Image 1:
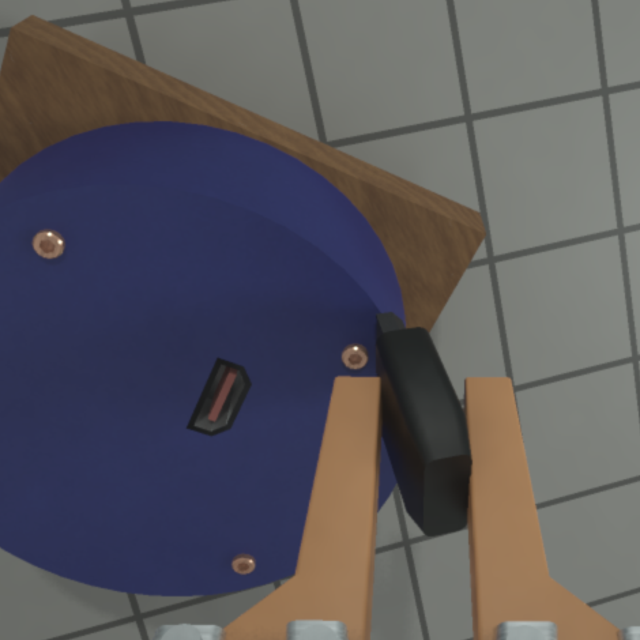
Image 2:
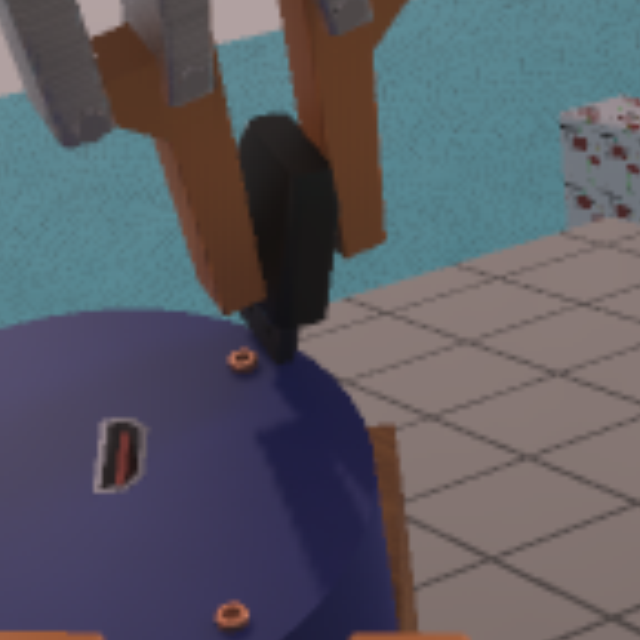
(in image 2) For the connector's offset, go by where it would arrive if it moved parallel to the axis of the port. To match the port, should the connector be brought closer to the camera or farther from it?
Closer

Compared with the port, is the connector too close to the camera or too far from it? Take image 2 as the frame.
Too far

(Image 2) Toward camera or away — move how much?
19 mm toward the camera.

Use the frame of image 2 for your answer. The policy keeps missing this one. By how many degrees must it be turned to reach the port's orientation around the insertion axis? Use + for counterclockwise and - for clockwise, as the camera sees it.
-27°

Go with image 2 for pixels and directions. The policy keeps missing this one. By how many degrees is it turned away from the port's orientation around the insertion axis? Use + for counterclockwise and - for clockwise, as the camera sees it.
27°

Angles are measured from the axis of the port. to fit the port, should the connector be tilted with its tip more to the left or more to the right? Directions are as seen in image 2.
right

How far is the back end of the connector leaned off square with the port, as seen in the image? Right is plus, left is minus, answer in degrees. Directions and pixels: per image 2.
12°

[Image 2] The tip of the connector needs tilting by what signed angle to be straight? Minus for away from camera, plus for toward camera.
+2°

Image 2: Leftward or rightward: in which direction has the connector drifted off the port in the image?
Rightward

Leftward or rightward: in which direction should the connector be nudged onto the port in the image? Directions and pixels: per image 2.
Leftward
